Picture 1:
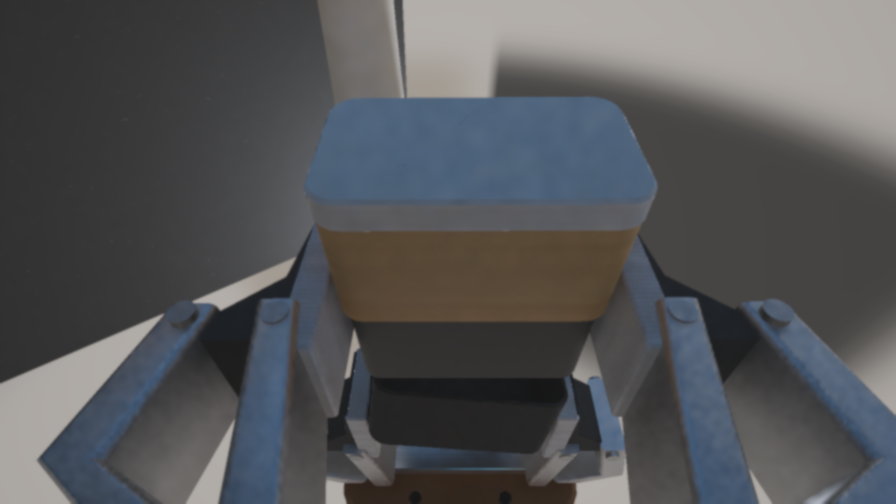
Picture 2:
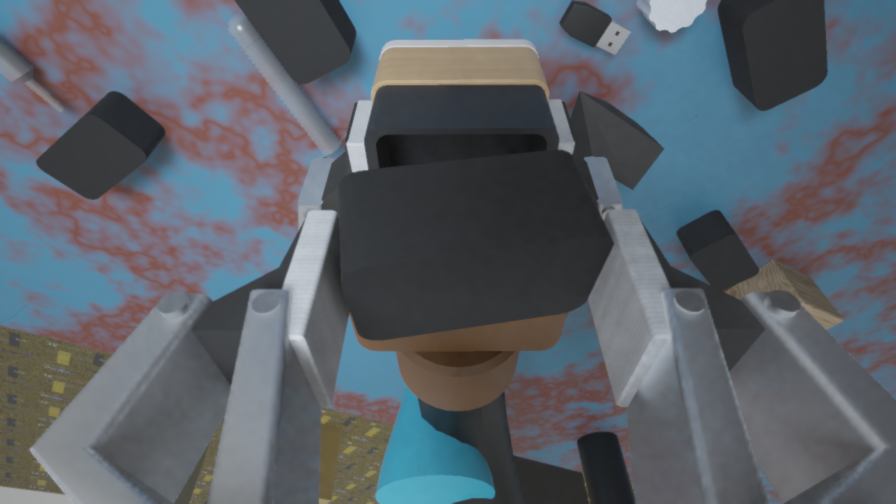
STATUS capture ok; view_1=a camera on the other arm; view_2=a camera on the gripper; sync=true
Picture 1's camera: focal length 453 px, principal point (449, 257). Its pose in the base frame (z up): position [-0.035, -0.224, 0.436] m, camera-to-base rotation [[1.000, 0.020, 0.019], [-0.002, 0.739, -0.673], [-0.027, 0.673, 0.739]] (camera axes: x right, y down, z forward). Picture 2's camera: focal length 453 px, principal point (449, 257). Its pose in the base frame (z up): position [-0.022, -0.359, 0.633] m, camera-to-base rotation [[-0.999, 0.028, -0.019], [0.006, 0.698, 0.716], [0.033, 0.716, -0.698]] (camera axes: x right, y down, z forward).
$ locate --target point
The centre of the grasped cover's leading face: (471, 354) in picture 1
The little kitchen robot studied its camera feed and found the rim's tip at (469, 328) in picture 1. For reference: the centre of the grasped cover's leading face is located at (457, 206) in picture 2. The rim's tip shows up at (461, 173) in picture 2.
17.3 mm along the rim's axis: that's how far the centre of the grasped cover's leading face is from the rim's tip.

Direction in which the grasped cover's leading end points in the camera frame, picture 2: [-0.17, -0.81, 0.57]
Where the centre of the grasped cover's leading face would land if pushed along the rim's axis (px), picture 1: (473, 319)
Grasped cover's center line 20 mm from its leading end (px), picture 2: (474, 276)

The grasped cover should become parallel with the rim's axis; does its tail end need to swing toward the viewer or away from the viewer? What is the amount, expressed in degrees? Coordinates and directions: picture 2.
Toward, 9°
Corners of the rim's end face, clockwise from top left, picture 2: (361, 128), (562, 127), (546, 211), (375, 212)
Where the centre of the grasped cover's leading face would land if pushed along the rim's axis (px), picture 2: (457, 165)

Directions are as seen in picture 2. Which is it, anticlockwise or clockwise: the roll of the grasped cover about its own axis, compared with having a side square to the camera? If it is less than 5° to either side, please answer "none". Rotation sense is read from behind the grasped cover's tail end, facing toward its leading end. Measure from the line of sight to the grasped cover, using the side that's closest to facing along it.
Clockwise
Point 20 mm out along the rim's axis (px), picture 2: (462, 223)
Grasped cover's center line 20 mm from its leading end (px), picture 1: (458, 395)

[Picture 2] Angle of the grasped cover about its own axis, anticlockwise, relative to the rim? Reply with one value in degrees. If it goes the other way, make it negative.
0

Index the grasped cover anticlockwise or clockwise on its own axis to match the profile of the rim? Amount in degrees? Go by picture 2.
0°

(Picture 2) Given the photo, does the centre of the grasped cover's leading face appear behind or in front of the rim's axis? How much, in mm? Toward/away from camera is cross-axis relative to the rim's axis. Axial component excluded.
In front, 2.7 mm

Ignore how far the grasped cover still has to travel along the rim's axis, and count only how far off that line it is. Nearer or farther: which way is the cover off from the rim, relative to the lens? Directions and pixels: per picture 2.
Nearer

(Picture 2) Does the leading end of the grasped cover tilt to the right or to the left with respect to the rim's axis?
Left

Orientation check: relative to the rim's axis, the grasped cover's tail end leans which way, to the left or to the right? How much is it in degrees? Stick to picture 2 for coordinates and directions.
Right, 9°
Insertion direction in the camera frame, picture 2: [0.00, -0.72, 0.70]

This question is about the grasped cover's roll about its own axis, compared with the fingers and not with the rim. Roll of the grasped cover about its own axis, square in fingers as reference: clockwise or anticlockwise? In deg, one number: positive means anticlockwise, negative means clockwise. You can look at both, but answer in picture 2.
-1

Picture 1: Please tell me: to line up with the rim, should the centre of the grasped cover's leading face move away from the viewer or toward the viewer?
Toward

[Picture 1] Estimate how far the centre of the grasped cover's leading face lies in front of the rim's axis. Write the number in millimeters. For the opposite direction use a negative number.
-2.8
